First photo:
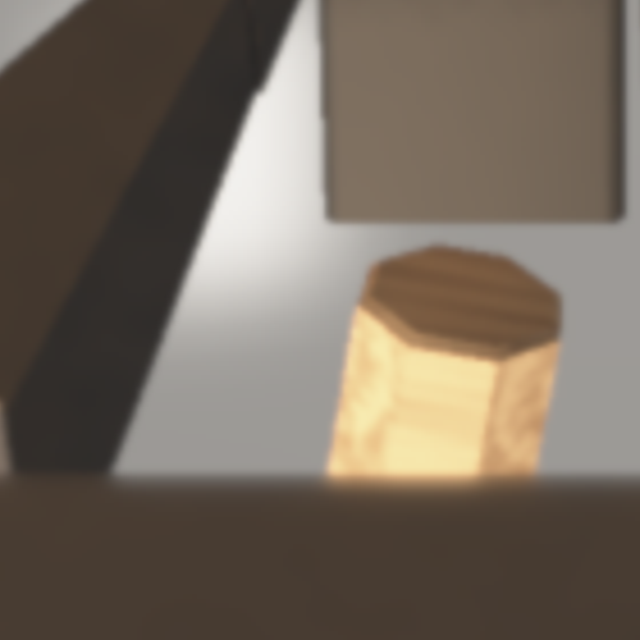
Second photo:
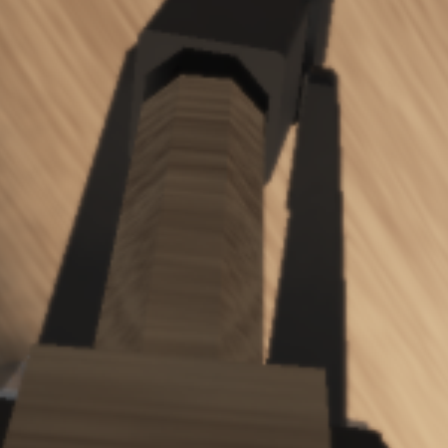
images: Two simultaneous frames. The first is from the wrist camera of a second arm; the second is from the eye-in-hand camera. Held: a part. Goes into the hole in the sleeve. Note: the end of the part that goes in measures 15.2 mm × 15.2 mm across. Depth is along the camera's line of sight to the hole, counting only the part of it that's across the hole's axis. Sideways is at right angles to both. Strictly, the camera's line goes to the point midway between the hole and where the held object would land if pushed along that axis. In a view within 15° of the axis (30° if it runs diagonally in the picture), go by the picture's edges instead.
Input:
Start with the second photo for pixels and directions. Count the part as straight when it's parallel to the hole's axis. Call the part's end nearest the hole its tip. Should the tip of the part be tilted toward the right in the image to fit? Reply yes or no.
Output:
yes
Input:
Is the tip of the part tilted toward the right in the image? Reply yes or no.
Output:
no
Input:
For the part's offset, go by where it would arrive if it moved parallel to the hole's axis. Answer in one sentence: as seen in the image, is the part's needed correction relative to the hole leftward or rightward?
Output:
Its needed correction is leftward.
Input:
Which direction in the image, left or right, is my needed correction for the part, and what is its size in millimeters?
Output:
Left, 1 mm
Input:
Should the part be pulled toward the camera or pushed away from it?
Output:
pushed
